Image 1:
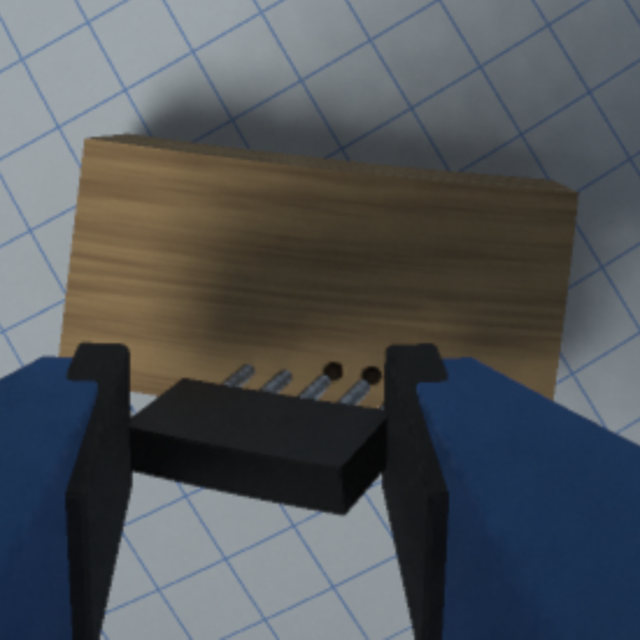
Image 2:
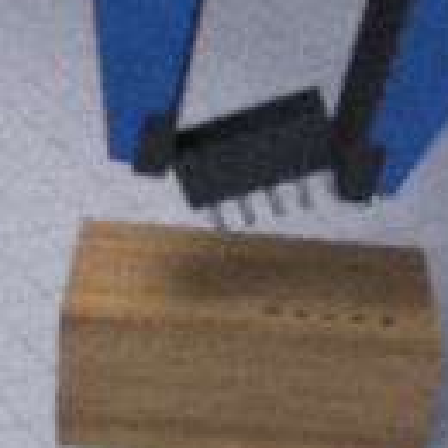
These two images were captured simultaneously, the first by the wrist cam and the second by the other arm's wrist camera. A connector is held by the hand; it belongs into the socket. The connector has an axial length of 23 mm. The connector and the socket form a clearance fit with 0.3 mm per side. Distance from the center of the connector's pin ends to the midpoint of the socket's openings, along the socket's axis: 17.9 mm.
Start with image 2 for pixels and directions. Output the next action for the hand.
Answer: Tilt the connector's rear end 19.4 degrees to the right and 20.6 degrees away from the viewer, pivoting on its leading end. Turn it 7.3 degrees clockwise, as seen from its rear end. Move the connector 11.0 mm to the right and 1.5 mm toward the viewer. Then slide it straight in.
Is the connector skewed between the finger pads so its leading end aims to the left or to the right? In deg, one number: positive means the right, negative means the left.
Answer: 28.7
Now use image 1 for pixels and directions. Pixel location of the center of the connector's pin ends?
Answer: [323, 382]
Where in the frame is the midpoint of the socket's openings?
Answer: [410, 379]
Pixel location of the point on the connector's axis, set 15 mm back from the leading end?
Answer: [262, 439]
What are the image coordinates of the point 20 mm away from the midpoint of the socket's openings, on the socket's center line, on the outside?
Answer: [412, 414]
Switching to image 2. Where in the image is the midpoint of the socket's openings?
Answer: [330, 315]
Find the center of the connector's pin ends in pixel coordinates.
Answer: [280, 214]
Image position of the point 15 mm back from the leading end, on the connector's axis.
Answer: [255, 154]
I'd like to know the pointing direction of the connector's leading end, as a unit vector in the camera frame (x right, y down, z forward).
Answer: [0.27, 0.63, 0.73]
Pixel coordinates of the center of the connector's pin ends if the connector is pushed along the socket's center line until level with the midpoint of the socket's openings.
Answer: [269, 302]
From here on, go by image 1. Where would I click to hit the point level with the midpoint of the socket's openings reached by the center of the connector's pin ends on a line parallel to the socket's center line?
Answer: [330, 354]
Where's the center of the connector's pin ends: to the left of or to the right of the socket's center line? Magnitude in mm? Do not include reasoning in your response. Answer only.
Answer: 10.5 mm left
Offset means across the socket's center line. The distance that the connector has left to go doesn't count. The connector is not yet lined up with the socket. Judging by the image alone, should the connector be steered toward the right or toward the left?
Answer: Toward the right
